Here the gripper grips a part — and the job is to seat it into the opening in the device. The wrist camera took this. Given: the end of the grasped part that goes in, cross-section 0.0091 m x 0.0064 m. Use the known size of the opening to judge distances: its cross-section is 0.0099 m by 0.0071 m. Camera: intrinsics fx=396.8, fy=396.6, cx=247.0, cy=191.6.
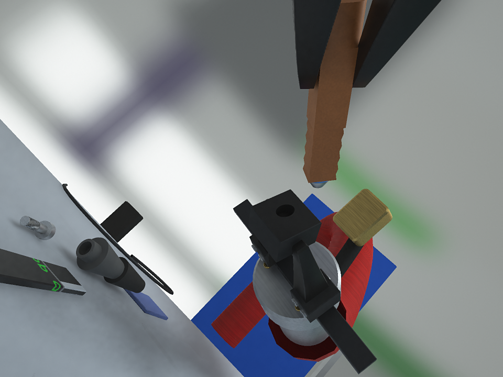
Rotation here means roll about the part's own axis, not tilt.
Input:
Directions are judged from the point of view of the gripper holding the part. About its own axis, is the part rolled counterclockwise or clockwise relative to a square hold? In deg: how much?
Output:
Counterclockwise, 7°
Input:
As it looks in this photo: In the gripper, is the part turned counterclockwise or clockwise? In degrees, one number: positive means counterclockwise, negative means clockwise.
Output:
7
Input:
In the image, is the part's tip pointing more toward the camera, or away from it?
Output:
Away
